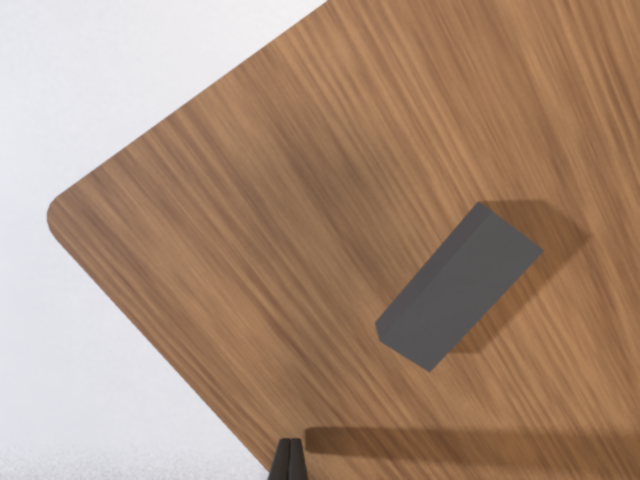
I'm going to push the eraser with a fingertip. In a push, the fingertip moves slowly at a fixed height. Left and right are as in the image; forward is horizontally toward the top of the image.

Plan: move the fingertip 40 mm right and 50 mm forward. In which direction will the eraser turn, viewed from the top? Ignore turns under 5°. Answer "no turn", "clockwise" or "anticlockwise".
no turn
